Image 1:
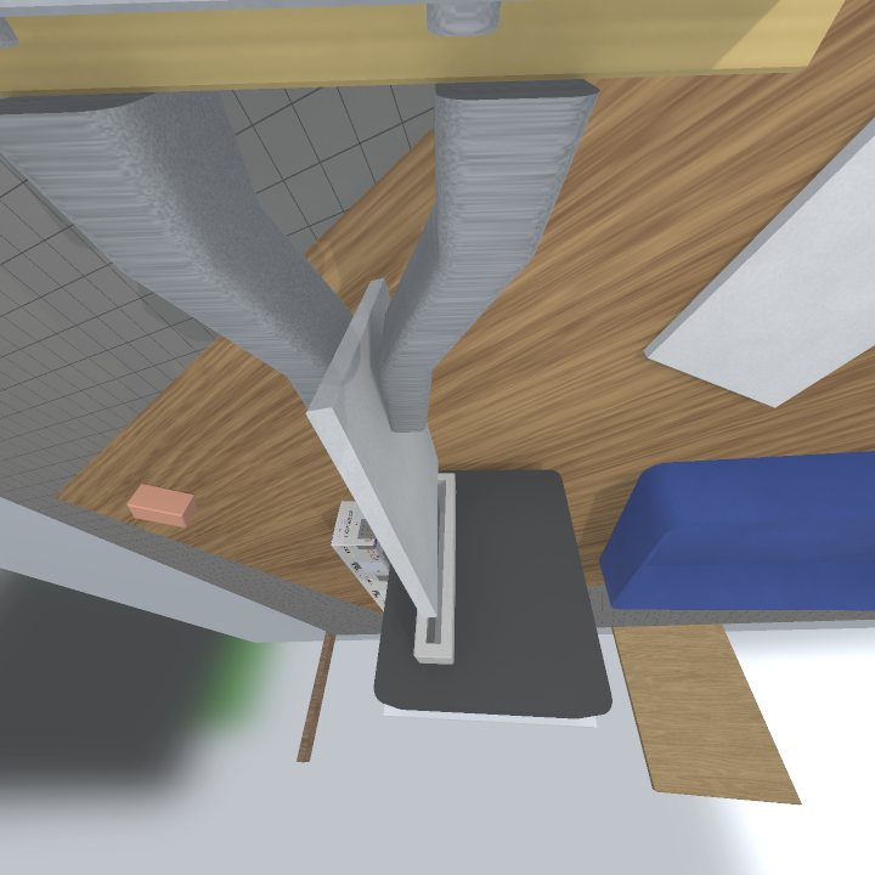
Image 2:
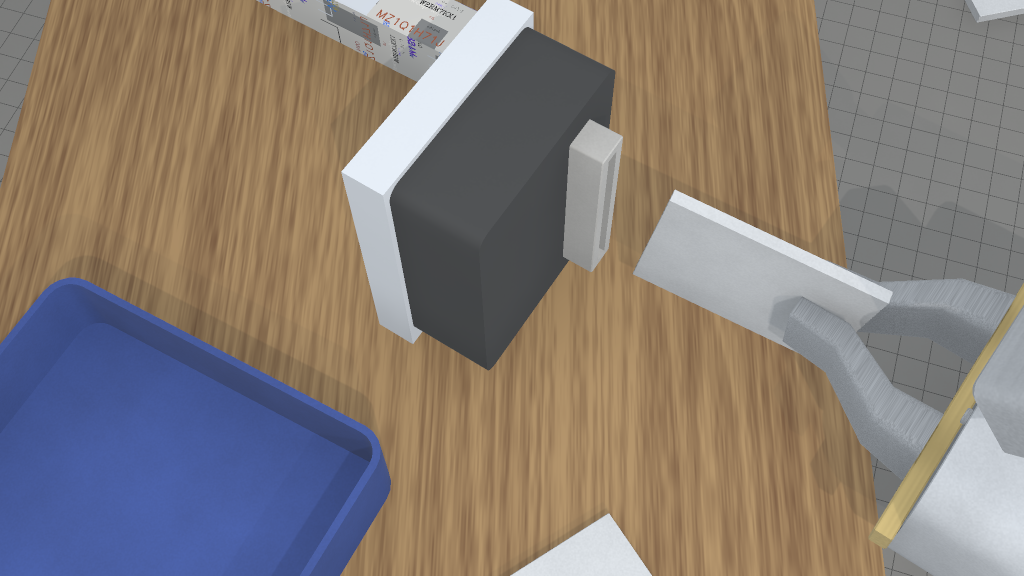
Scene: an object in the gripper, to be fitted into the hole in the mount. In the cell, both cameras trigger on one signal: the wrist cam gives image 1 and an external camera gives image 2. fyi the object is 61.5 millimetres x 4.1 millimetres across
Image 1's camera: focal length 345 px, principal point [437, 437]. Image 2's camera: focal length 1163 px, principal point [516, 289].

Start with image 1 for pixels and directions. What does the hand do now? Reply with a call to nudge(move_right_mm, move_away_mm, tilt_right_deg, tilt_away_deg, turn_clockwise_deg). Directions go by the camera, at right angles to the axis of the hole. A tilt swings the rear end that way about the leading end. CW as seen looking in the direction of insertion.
nudge(0.3, -1.9, 6, -10, 4)
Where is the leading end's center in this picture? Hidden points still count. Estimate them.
[431, 523]
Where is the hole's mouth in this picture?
[437, 548]
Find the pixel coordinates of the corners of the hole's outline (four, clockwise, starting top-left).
[435, 479], [446, 479], [440, 643], [425, 643]
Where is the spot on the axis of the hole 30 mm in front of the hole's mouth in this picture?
[430, 509]
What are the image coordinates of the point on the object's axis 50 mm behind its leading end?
[388, 406]
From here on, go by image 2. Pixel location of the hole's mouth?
[606, 209]
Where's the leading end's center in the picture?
[651, 234]
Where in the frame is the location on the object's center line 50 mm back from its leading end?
[792, 301]
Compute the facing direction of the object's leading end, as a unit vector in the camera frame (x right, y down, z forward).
[-0.90, -0.43, 0.08]
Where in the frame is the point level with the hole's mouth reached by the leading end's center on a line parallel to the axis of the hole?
[607, 210]
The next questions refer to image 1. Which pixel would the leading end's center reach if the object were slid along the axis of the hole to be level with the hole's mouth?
[435, 544]
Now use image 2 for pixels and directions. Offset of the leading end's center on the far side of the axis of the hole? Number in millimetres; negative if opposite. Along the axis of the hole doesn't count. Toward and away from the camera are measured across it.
1.9
